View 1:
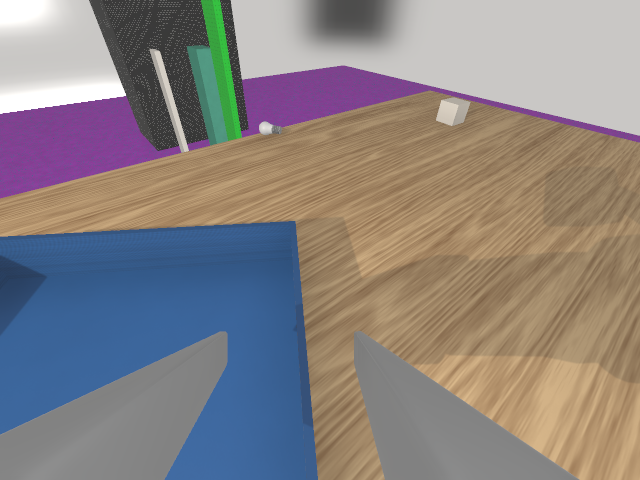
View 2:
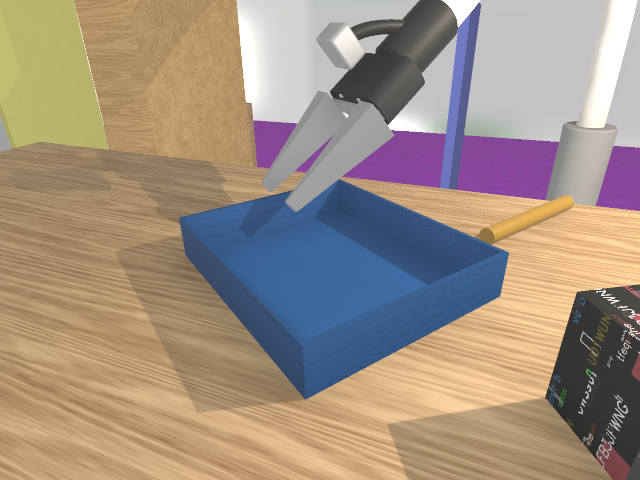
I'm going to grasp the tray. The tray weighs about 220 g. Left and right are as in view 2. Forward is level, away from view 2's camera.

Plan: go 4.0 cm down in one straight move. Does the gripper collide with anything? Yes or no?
Yes
